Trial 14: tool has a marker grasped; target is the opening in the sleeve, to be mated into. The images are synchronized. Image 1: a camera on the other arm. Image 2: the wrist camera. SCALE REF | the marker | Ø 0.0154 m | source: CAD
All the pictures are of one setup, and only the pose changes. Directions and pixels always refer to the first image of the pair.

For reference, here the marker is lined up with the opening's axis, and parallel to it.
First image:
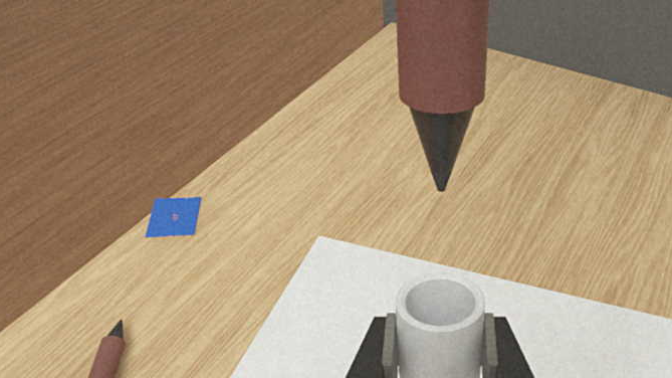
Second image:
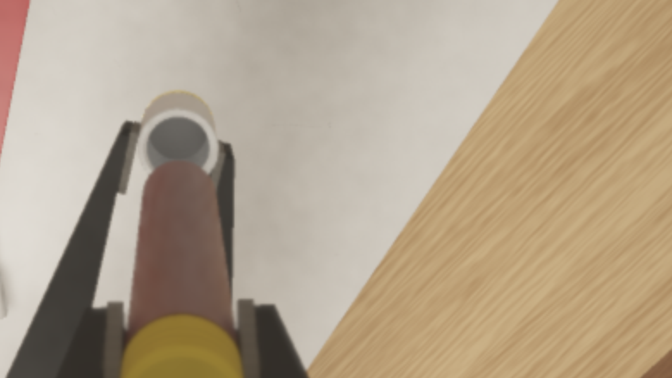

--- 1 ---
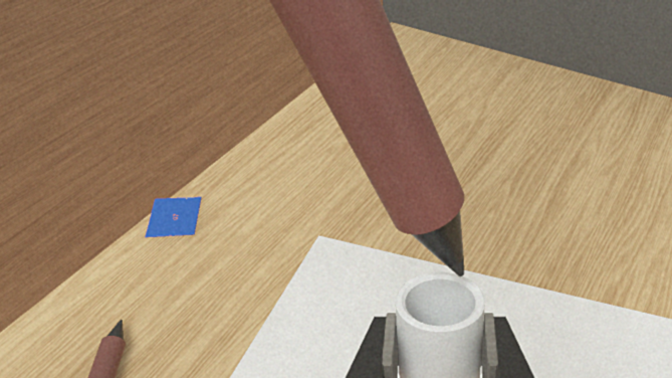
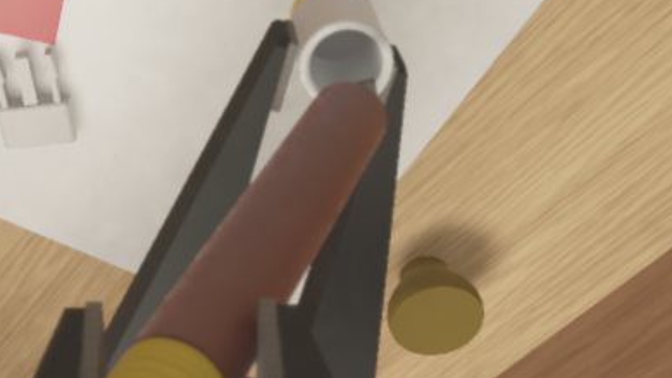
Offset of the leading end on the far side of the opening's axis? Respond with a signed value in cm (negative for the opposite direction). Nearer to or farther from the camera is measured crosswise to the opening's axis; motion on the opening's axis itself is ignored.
0.0
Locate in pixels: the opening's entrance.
[440, 299]
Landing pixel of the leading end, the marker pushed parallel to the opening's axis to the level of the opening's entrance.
[460, 298]
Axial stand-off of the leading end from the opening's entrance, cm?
0.7 cm
